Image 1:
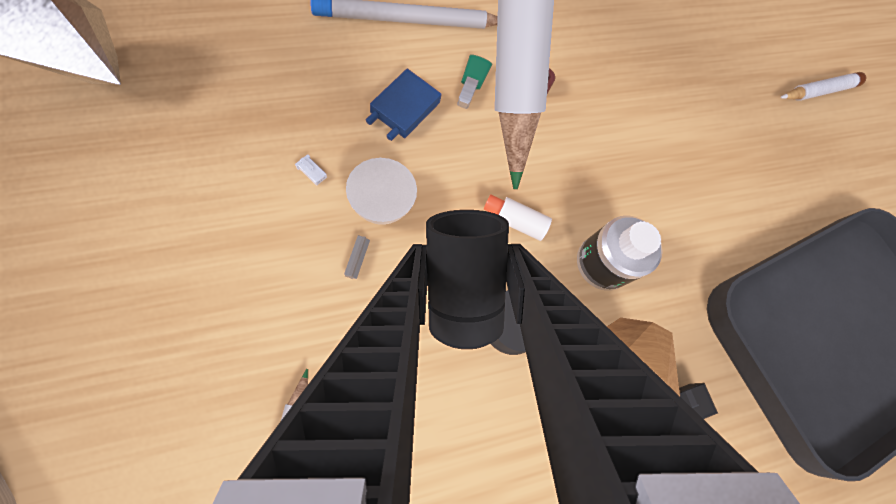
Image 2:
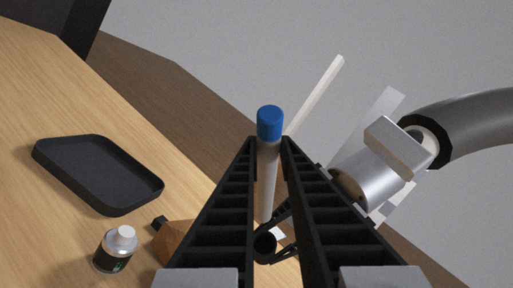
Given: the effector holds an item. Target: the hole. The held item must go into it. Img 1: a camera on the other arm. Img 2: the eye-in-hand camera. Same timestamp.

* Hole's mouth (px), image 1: x=467, y=222
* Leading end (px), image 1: x=515, y=189
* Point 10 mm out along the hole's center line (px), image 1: x=467, y=189
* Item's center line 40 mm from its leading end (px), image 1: x=524, y=18
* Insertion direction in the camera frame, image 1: [0.01, 0.91, 0.41]
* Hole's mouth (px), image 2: x=264, y=243
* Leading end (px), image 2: x=263, y=223
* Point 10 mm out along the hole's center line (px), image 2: x=264, y=240
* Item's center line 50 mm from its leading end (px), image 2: x=264, y=201
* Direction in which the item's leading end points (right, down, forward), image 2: [0.00, 0.58, 0.81]
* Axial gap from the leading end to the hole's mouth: 12.0 mm
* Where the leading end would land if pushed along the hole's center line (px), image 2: x=263, y=227
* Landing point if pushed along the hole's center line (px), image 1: x=513, y=231
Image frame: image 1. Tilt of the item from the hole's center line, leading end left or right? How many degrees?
0°
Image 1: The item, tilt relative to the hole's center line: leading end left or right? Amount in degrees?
0°
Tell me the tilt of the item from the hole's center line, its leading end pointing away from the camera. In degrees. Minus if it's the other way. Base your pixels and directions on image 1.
0
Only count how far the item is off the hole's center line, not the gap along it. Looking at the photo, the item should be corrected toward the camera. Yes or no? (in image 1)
No
